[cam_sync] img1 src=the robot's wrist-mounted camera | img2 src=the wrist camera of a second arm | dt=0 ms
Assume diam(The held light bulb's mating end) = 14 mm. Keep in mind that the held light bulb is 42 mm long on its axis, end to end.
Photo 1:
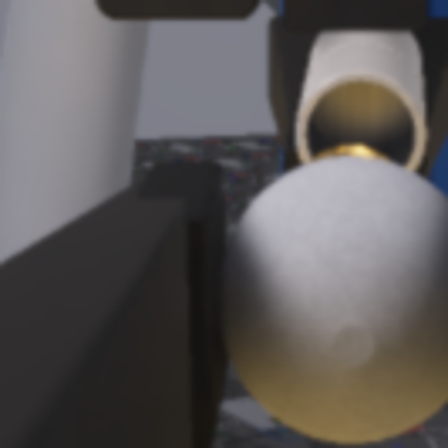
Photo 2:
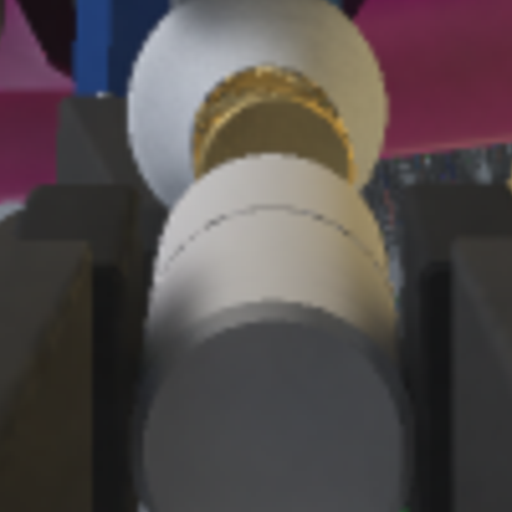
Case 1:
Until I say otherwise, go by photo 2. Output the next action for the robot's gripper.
Tilt the held light bulb's rear end 3.5 deg right and 2.1 deg towards the camera, pivoting on its leading end. Move the held light bulb 0.7 mm away from the camera. Then guide it straight in.
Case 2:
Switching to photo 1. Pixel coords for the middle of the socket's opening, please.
(360, 135)
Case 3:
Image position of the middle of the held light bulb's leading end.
(349, 204)
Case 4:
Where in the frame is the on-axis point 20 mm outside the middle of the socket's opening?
(356, 187)
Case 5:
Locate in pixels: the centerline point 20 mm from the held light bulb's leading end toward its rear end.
(351, 261)
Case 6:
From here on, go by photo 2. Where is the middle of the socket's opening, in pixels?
(271, 267)
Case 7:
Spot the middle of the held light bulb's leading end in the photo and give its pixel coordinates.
(276, 174)
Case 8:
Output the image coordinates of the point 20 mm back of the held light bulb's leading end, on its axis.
(262, 129)
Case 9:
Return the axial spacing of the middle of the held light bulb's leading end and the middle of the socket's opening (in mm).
24.4
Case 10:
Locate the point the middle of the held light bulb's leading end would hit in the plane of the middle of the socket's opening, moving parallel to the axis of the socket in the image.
(278, 257)
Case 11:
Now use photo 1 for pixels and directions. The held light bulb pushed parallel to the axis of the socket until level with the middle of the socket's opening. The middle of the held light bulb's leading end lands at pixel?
(355, 139)
